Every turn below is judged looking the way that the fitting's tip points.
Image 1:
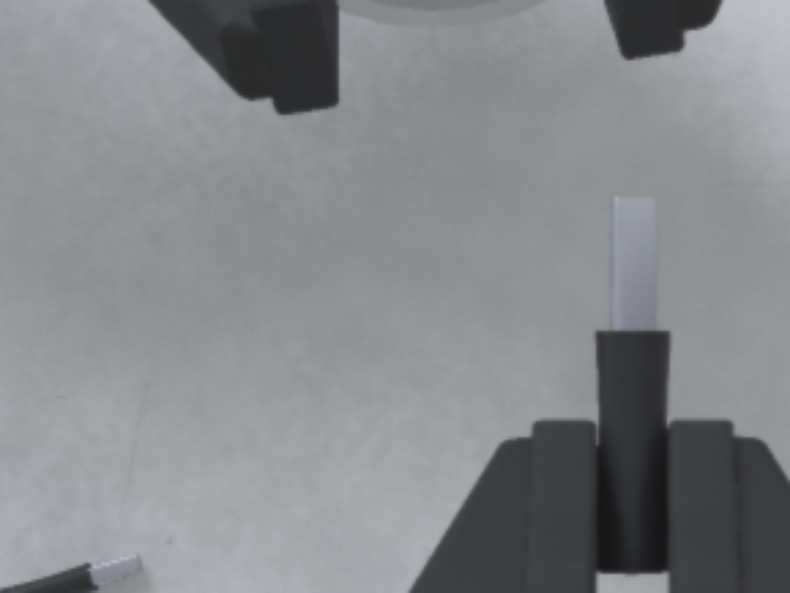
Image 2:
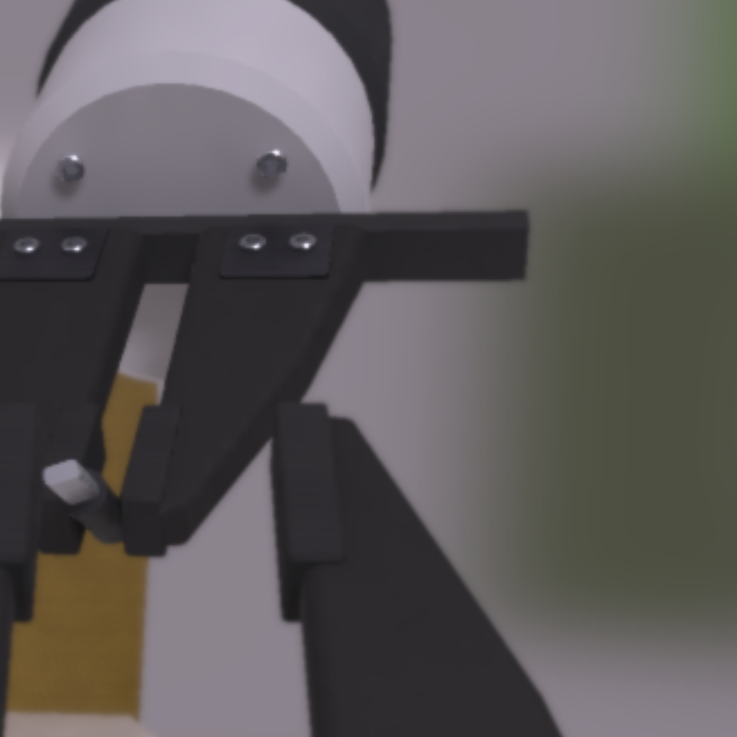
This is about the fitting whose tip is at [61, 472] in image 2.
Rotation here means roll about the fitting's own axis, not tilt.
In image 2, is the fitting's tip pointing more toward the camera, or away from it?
Toward

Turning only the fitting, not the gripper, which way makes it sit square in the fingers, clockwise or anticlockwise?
Anticlockwise
